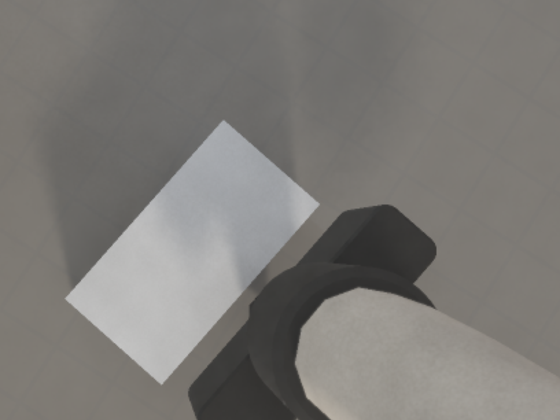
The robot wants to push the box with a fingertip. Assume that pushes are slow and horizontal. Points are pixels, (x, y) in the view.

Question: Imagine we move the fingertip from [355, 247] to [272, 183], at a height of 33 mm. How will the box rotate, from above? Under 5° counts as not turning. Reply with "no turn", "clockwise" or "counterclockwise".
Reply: counterclockwise
